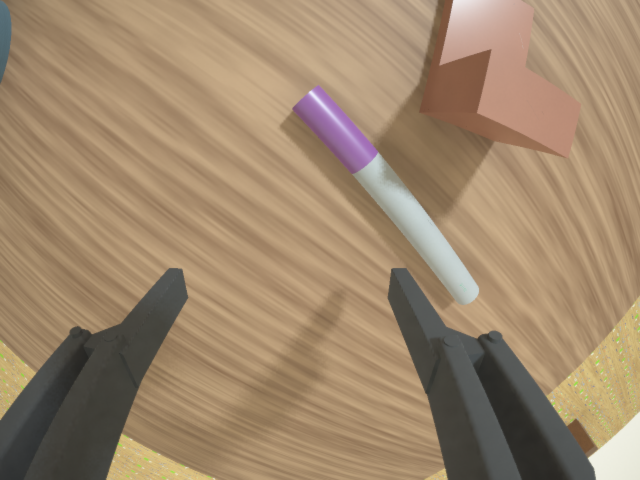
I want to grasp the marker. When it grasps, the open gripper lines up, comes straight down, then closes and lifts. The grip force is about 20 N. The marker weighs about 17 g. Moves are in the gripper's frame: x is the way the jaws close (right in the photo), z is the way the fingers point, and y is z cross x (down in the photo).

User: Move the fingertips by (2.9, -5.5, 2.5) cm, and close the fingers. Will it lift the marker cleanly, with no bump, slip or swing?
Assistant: No
